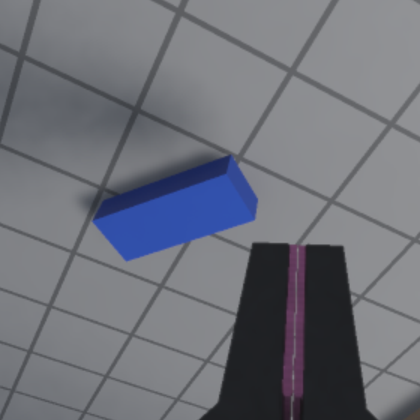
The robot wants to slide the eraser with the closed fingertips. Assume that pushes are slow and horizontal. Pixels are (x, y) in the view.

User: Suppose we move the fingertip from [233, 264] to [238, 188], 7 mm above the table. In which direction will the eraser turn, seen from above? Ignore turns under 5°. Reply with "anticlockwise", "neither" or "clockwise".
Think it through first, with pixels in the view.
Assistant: In the view, it goes mostly up.
The center of mass is at [176, 210].
The push's line passes right of the center of mass.
Pushing up, right of the center of mass, turns it counterclockwise.
Answer: anticlockwise
